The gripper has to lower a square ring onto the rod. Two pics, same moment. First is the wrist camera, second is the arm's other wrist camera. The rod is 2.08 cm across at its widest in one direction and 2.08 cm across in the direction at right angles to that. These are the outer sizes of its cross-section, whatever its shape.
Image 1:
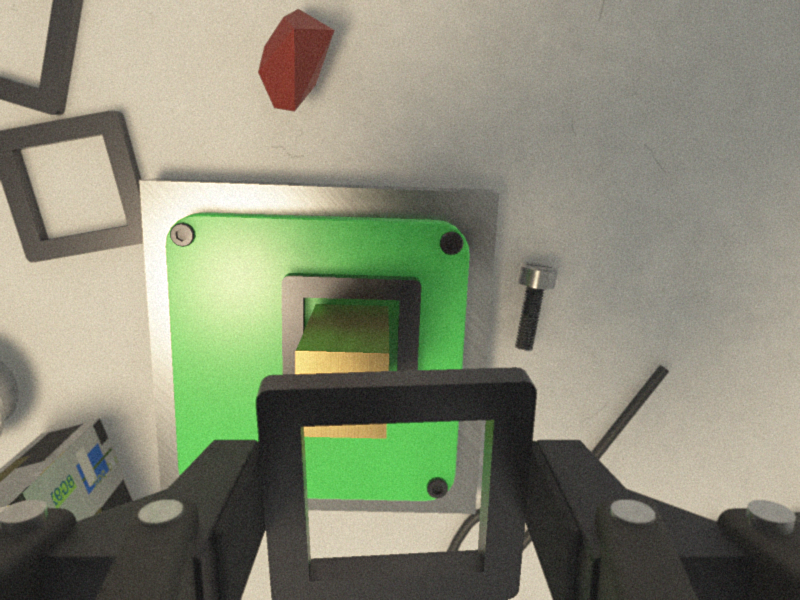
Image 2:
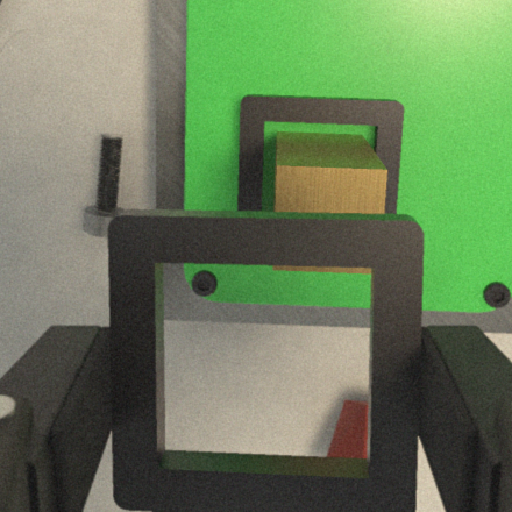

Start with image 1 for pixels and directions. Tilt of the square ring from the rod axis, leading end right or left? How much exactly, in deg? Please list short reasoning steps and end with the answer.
Leading end at [395, 483]
10 mm back along its center line: [400, 527]
If it were straight, that would be at [396, 522]
The difference has a component of 5.0 px right
At about 7.22 px/mm, that's 5.0 / 7.22 = 0.7 mm
Its rear end leans asin(0.7 / 10) = 4° that way, so its leading end points left
So: 4° left
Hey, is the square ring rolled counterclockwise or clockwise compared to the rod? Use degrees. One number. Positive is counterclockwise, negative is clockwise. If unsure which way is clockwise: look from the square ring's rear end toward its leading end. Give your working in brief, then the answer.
Across its leading end, its midline runs from [267, 489] to [519, 478]
Matched to the rod, that would run from [267, 485] to [518, 481]
So it's rolled about 2° counterclockwise
So: +2
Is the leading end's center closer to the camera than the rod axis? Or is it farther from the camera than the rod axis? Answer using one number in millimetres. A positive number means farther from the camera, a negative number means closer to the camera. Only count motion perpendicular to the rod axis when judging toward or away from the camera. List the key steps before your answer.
Image 1: leading end at [395, 483], rod at [341, 395]
Image 2: leading end at [265, 356], rod at [329, 220]
Let g be the gap along the axis, d the offset away from image 1's camera, and s the offset to the right in image 1
s ≈ 11.0 mm
In image 1 it looks 11.8 mm out along the axis: 0.4 g + 0.91 d - 0.09 s = 11.8
In image 2 it looks 15.2 mm out along the axis: 0.29 g - 0.9 d - 0.32 s = 15.2
Solving: g = 45.8 mm, d = -6.1 mm
So: -6.1
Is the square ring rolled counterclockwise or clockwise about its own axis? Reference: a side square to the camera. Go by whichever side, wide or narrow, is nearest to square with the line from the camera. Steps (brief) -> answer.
Across its leading end, its midline runs from [267, 489] to [519, 478]
Square to the camera, that would run from [269, 500] to [519, 466]
So it's rolled about 6° clockwise
So: clockwise
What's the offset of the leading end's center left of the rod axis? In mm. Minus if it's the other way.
-11.0
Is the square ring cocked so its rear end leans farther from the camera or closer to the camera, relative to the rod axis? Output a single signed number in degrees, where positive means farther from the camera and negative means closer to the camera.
+5
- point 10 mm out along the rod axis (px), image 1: [338, 414]
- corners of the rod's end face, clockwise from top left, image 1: [295, 350], [389, 353], [386, 438], [296, 436]
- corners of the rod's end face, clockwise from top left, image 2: [277, 165], [387, 169], [379, 274], [272, 270]
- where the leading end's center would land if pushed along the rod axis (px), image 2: [269, 246]
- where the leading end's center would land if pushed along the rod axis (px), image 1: [392, 374]
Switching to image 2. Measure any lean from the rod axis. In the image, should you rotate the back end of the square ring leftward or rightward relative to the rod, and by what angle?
Rightward, 3°
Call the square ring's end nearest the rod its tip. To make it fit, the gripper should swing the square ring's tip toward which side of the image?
Left
